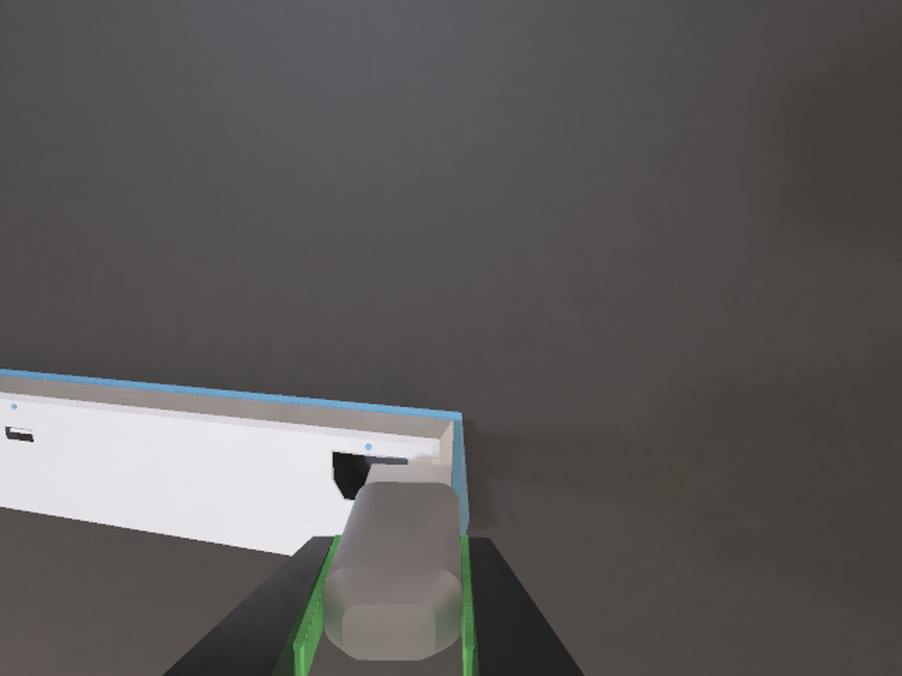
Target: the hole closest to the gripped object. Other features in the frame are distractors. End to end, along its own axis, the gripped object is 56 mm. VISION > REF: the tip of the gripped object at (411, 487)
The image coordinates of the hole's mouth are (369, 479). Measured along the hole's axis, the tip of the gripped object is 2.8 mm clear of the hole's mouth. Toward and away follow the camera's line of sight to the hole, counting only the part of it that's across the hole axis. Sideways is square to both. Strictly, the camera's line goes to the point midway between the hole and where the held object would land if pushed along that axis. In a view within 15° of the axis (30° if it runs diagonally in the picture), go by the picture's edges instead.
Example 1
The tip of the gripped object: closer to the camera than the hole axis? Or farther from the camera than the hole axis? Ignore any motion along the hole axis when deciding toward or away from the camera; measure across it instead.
Closer

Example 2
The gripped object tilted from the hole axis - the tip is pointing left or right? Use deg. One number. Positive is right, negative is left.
-11

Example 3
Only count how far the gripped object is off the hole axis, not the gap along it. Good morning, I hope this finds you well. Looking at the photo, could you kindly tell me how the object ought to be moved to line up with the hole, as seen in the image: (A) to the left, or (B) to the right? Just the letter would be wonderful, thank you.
A

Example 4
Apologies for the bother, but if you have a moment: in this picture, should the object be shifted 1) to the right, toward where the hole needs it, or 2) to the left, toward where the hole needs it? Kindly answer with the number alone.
2

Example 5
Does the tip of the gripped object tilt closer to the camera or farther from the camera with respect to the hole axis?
Farther

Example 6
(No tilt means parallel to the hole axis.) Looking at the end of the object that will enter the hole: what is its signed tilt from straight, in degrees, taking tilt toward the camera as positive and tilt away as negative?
-8°
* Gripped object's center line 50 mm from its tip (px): (392, 610)
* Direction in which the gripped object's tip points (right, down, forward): [-0.01, -0.19, 0.98]
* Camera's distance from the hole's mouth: 16.2 cm
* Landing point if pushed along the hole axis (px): (414, 483)
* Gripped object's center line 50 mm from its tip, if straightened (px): (331, 607)
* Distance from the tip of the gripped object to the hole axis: 14.1 mm
